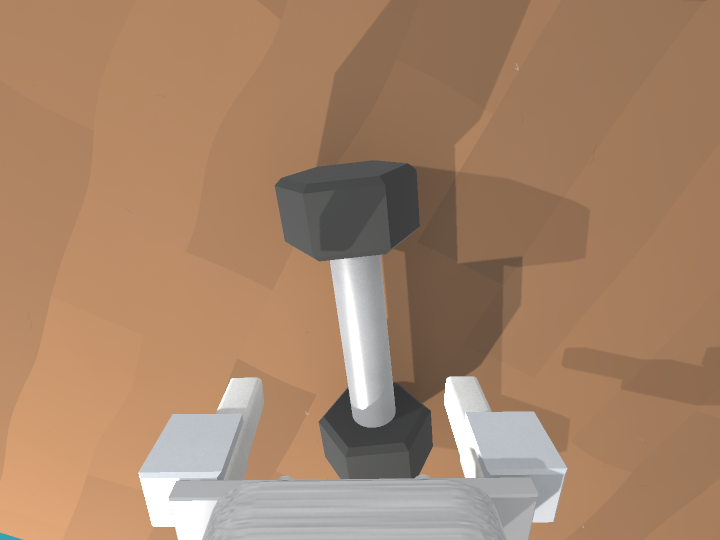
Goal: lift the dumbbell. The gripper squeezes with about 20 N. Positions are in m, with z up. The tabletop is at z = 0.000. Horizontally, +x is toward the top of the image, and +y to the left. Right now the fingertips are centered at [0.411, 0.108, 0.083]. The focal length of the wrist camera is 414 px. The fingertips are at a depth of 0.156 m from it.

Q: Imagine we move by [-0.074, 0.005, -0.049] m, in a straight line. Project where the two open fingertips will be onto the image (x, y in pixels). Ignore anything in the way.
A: [283, 444] and [406, 443]

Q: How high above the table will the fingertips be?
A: 0.034 m

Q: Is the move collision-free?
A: No

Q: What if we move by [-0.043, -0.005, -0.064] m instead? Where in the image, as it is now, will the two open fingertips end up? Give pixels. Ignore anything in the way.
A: [302, 380] and [423, 379]

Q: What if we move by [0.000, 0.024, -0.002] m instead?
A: [200, 387] and [379, 386]
